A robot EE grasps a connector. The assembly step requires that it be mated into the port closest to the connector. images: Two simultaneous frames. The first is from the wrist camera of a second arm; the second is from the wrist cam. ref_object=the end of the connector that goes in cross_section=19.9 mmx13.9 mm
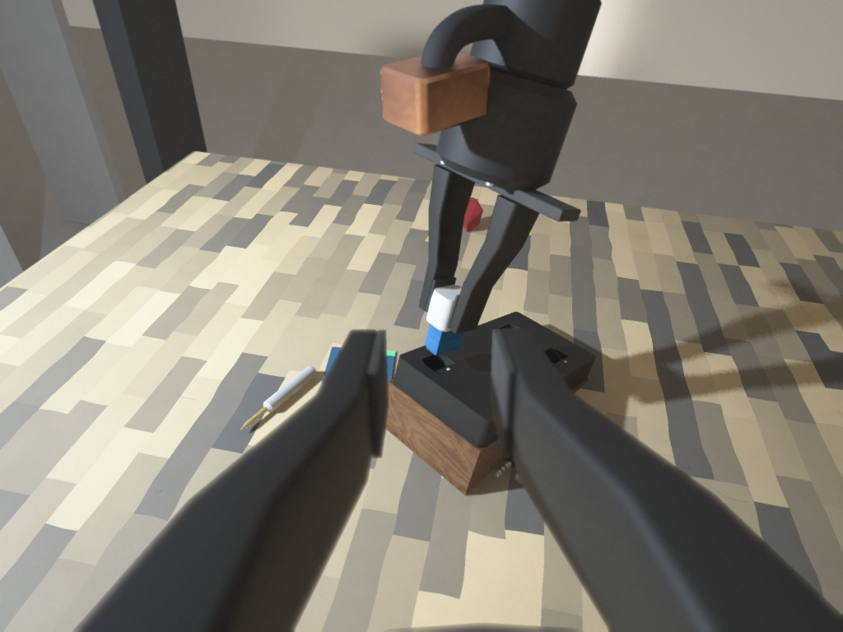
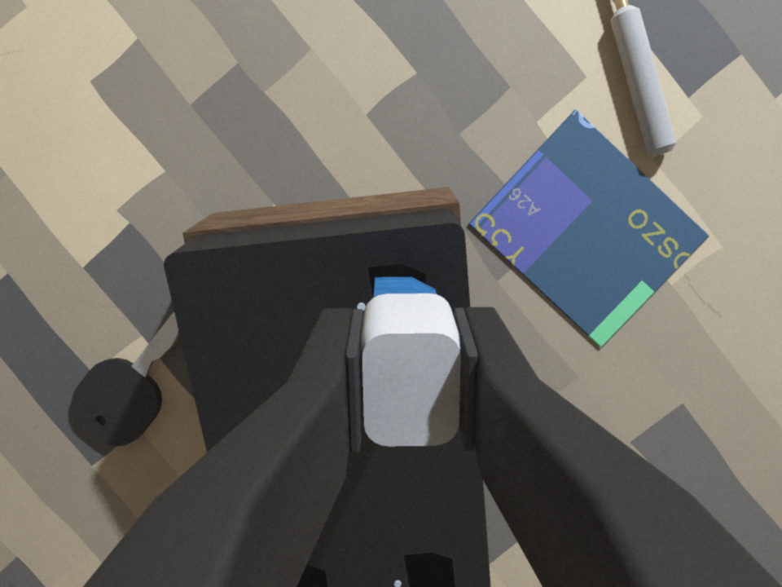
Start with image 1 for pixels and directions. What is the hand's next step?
Turn the connector 6° counterclockwise, as seen from its tail end. Move the connector 1 mm right and 1 mm toward the camera. Then push it straight in.
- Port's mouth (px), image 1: (436, 361)
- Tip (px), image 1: (439, 346)
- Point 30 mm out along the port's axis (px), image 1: (448, 321)
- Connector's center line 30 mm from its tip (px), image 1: (450, 305)
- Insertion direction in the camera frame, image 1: [-0.22, 0.86, 0.46]
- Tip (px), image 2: (405, 317)
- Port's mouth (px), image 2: (400, 302)
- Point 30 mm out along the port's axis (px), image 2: (402, 349)
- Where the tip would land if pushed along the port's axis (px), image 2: (404, 302)
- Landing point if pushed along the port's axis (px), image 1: (435, 360)
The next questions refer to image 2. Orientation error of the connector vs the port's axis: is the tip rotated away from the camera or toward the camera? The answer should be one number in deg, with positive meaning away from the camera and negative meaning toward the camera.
1
